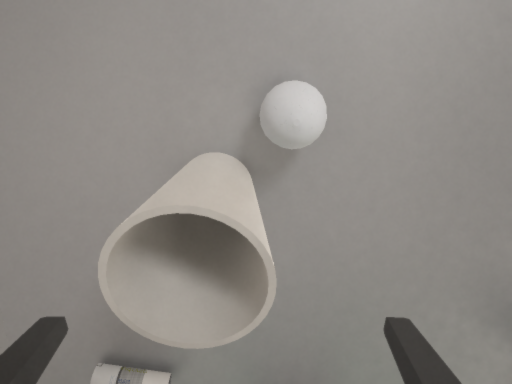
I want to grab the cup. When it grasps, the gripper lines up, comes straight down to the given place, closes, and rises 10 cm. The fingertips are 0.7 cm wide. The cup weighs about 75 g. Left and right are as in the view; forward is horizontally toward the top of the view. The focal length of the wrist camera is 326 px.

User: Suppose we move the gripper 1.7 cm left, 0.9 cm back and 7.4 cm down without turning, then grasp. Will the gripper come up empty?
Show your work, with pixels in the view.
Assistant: Open fingertips: (111, 229) and (300, 229)
Their height above the table: 6.9 cm
Way in: clear.
The fingers overlap it by 3.9 cm from their tips.
Width at the pads: 7.6 cm
Once gripped, the pads press on it head-on.
Weight: about 75 g
Center of mass: (206, 221), 0.6 cm horizontally from the middle of where it's gripped
The pads can hold that.
Answer: No.
